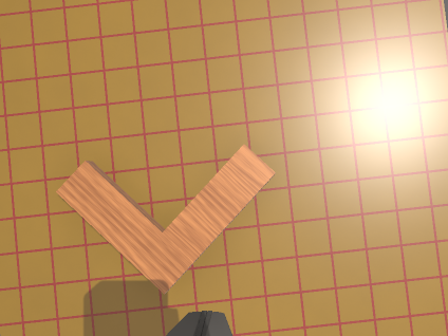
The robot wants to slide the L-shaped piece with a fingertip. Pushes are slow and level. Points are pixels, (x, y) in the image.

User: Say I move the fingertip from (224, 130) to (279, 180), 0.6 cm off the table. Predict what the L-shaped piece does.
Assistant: It slides, and turns clockwise by about 25° (seen from above).
